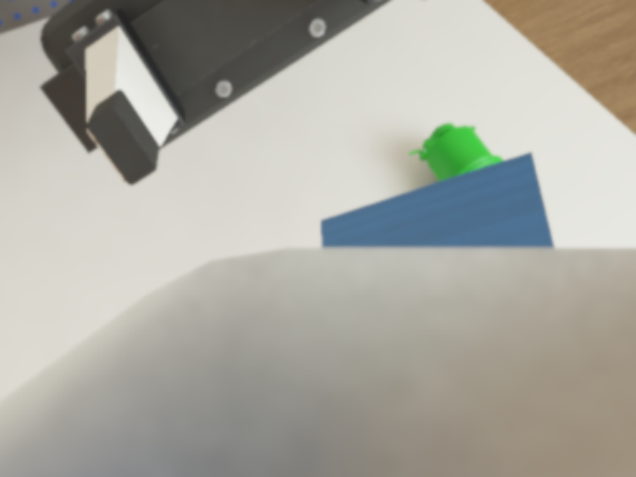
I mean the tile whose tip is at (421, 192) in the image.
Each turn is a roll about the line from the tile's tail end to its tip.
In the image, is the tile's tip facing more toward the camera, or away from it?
away
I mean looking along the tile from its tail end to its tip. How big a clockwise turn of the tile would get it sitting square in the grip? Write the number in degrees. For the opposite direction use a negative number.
25
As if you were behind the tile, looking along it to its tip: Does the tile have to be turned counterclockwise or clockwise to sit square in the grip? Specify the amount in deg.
clockwise, 25°
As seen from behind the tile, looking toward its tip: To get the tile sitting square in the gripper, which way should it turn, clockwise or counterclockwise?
clockwise
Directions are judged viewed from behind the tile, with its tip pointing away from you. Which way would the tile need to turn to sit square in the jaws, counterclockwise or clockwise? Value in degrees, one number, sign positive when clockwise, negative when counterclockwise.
25
